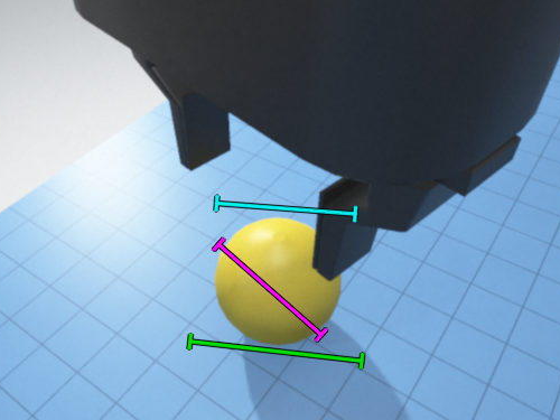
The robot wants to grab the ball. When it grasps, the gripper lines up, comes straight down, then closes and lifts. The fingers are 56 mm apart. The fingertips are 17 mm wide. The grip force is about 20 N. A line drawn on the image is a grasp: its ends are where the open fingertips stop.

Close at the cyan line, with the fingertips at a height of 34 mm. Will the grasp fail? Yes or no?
Yes
